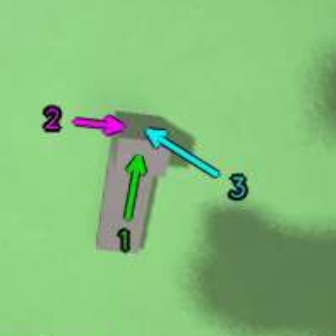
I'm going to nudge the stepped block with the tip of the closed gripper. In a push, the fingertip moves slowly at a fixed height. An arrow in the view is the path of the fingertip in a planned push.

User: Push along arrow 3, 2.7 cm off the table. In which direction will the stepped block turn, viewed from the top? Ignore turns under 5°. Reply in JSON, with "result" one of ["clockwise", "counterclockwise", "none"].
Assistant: {"result": "counterclockwise"}

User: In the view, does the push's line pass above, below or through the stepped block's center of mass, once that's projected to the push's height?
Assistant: Above it

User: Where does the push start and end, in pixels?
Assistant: From (216, 174) to (149, 132)
